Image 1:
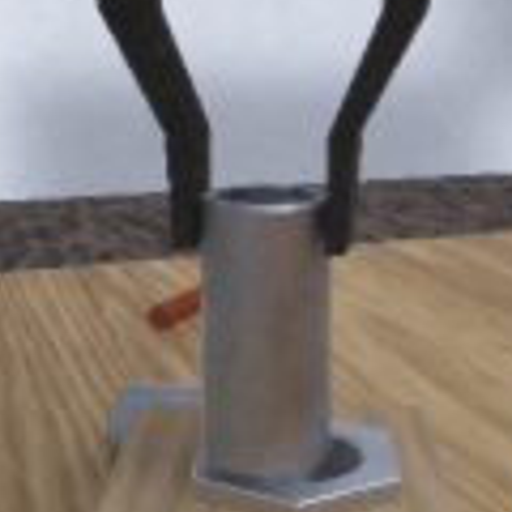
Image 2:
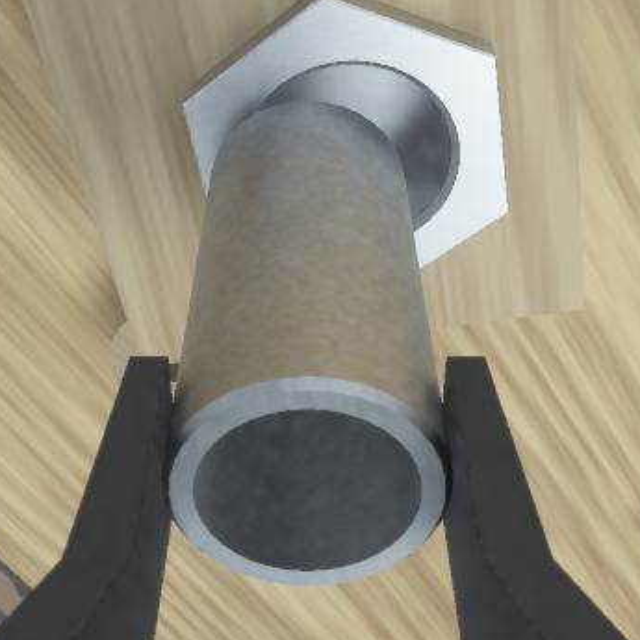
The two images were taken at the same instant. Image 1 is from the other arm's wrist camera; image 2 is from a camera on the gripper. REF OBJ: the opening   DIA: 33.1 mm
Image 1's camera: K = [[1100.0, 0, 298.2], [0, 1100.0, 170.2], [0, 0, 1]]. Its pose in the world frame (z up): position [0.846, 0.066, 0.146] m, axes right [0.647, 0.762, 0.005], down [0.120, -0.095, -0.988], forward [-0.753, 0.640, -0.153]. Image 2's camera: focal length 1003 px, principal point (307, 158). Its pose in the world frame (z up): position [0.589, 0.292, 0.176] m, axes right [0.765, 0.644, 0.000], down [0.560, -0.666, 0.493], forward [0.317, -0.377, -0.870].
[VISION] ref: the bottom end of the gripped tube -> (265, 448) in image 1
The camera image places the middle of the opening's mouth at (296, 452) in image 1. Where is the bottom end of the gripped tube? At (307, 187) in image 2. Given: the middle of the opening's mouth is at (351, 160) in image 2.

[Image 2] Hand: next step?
Move the gripped tube 7.2 mm right and 3.6 mm closer to the camera. Then slide it straight in.
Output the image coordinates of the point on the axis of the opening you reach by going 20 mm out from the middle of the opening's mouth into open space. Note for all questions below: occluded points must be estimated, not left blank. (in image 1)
(297, 375)
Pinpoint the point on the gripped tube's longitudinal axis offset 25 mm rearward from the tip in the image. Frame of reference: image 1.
(265, 351)
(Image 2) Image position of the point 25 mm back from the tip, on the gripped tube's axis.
(307, 279)
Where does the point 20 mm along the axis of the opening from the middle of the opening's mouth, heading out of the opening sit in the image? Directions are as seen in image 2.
(356, 228)
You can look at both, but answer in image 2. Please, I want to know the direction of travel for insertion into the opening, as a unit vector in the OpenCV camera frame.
[0.00, -0.49, 0.87]
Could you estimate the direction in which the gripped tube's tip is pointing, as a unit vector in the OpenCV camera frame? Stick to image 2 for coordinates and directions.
[0.00, -0.49, 0.87]
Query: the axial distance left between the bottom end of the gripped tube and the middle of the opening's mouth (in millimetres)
2.1
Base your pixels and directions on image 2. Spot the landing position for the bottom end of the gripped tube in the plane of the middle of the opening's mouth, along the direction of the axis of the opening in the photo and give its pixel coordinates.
(307, 181)
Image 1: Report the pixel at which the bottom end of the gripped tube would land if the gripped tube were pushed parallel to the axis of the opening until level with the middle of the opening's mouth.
(265, 456)
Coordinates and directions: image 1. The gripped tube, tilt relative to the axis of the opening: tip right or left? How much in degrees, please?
0°
